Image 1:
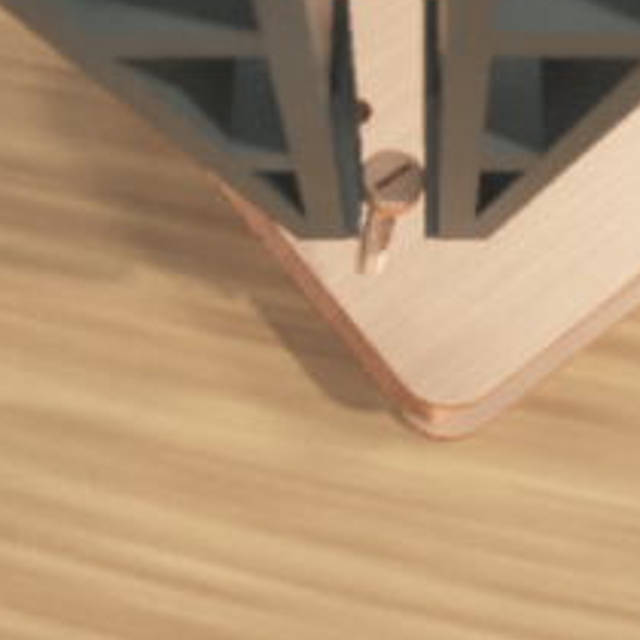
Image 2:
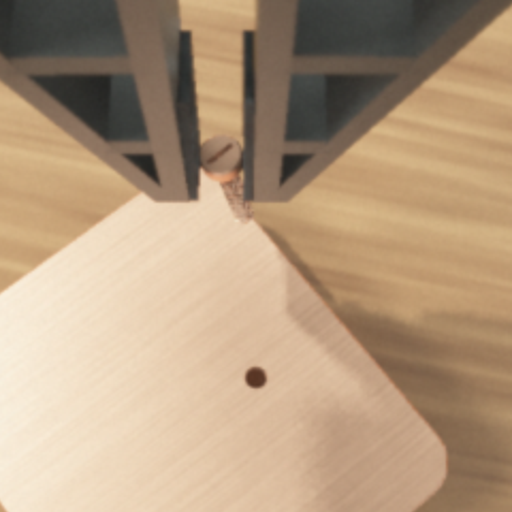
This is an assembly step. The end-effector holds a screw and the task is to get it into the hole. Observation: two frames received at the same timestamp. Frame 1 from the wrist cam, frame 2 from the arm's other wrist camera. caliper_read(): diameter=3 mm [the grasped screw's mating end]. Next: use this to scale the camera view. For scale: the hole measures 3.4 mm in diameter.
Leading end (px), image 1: (367, 264)
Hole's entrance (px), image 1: (357, 111)
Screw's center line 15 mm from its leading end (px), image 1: (384, 205)
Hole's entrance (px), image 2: (256, 377)
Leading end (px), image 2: (244, 215)
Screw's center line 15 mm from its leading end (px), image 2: (228, 174)
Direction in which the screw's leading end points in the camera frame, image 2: [0.14, 0.38, 0.91]
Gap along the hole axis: 9 mm
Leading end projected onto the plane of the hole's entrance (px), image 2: (244, 237)
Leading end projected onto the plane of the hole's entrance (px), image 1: (370, 295)
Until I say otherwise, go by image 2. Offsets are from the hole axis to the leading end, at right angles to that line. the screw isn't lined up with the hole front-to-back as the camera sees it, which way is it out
back, away from the camera
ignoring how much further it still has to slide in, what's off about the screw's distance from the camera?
it's too far
